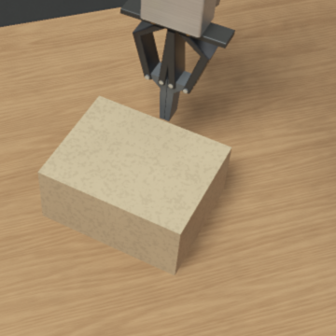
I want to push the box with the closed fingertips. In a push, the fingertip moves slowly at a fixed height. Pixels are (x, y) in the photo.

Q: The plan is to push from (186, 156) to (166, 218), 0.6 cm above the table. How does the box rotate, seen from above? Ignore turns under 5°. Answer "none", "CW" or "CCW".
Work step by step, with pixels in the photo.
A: In the photo, it goes mostly down.
The center of mass is at (135, 182). Projected to the push's height, it's at (134, 199).
The push's line passes right of the center of mass.
Pushing down, right of the center of mass, turns it clockwise.
Answer: CW
